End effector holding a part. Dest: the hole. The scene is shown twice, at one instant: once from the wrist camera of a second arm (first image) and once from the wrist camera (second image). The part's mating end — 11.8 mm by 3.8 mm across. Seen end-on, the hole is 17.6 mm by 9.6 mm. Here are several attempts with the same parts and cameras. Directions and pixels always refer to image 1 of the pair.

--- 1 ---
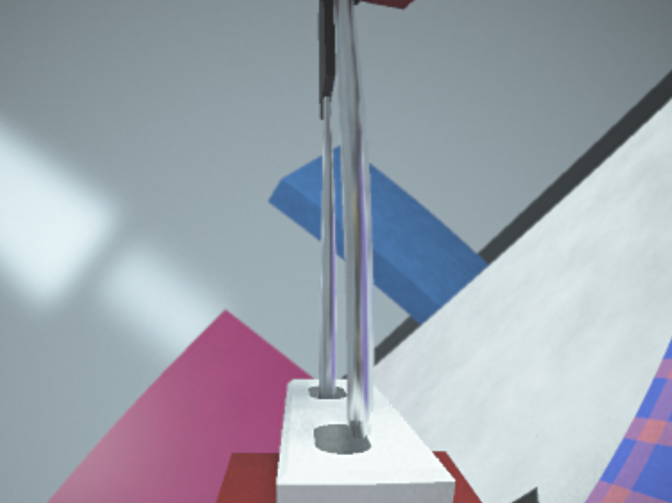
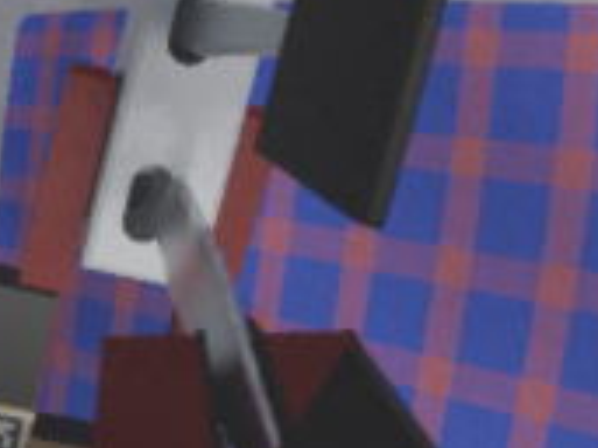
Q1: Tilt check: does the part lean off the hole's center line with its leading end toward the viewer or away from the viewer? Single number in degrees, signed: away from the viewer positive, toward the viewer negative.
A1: 2

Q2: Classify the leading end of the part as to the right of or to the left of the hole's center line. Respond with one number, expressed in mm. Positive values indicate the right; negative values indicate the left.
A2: 3

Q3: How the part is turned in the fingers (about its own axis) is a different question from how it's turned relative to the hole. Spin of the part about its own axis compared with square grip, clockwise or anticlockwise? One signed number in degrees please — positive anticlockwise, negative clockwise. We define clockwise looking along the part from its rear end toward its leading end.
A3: -30
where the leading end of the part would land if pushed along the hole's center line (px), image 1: [360, 433]

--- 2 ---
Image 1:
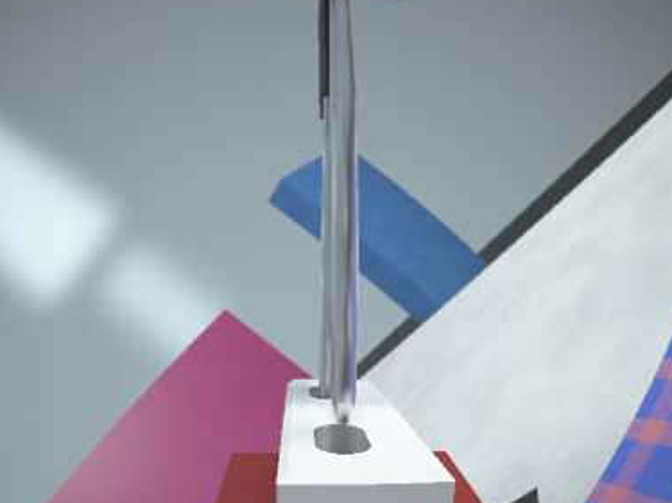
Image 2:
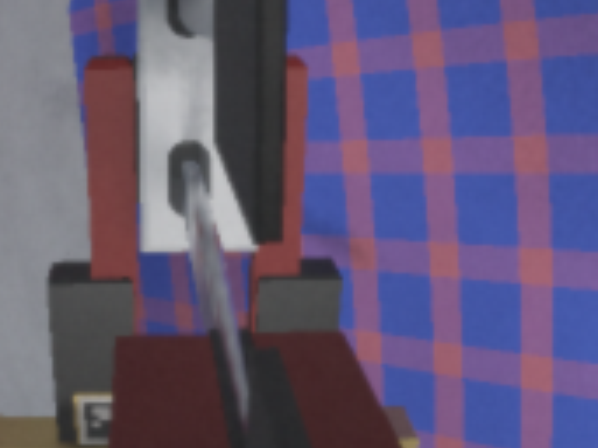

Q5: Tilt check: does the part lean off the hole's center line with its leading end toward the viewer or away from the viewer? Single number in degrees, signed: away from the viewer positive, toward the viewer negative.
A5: 0

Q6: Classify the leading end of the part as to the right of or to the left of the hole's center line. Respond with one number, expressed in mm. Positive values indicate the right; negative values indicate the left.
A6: 0

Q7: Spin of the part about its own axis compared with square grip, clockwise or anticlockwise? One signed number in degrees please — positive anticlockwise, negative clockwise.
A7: 0
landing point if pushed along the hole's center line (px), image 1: [341, 437]
